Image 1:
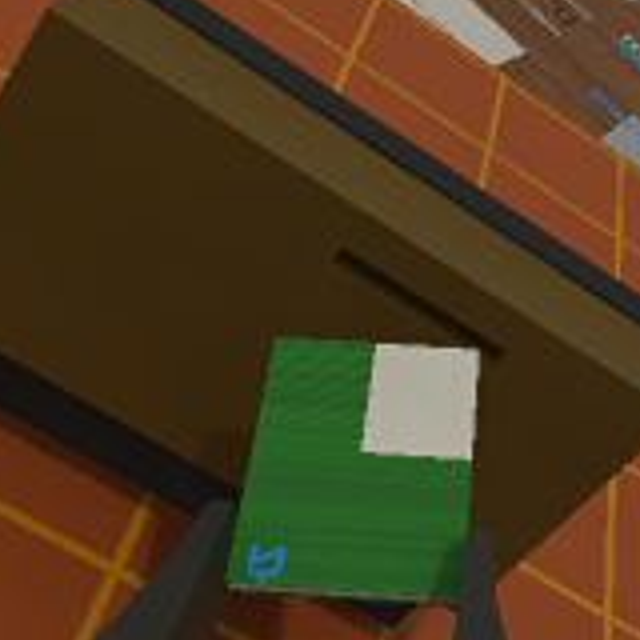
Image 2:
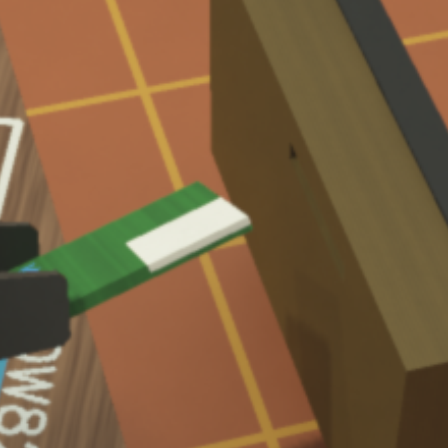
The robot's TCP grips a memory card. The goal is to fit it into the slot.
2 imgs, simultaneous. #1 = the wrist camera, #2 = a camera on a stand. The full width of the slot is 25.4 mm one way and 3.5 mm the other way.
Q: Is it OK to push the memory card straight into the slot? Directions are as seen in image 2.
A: No. Tilt the memory card's tail end 14° toward the top of the picture, pivoting on its leading end. Roll it 32° clockwise, as seen from its tail end. Shift the memory card 3.6 mm toward the bottom of the picture and 2.2 mm to the near side. Then slide it straight in.
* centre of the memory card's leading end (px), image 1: (377, 348)
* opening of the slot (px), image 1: (418, 308)
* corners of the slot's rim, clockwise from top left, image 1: (342, 247), (506, 351), (491, 367), (328, 265)
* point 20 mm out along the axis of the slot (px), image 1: (393, 410)
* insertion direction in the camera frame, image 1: [0.11, -0.51, 0.85]
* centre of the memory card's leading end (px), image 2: (224, 203)
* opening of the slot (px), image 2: (316, 210)
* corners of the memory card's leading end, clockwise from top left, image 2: (198, 180), (248, 216), (253, 229), (203, 192)
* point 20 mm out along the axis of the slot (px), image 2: (181, 238)
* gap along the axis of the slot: 12.5 mm
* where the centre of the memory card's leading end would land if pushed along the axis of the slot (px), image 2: (307, 187)
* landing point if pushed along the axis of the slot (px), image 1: (394, 288)

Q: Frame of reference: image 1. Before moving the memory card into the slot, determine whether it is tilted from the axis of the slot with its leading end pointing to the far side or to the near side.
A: near side

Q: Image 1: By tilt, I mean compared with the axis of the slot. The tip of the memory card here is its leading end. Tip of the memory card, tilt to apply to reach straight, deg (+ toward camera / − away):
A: -13°
